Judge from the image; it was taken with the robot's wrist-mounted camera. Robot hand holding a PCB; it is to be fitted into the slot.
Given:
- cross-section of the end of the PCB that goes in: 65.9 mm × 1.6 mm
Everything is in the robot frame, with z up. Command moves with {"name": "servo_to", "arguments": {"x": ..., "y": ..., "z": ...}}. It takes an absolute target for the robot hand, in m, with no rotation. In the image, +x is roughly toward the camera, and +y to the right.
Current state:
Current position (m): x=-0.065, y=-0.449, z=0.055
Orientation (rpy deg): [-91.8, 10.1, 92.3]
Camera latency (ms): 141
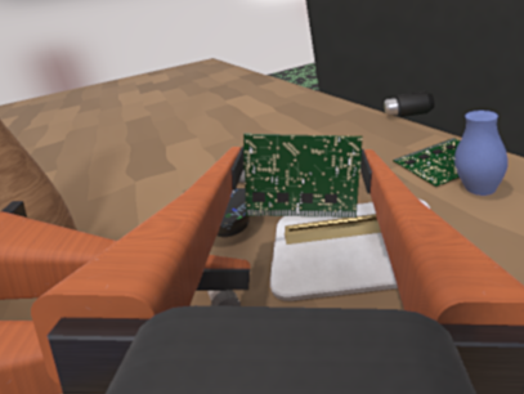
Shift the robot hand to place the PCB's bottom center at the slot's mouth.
{"name": "servo_to", "arguments": {"x": -0.065, "y": -0.424, "z": 0.047}}
